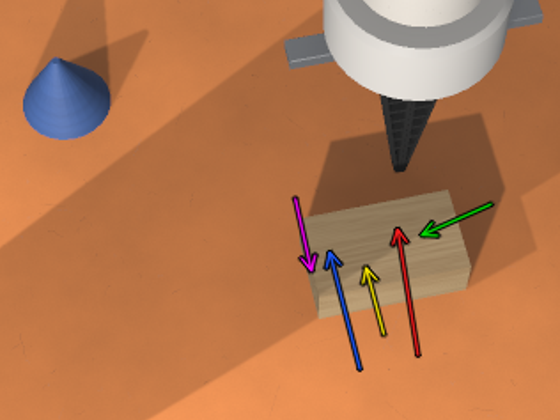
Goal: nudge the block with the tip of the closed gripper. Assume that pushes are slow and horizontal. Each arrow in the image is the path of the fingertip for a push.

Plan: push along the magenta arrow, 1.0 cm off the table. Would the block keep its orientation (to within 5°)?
No.
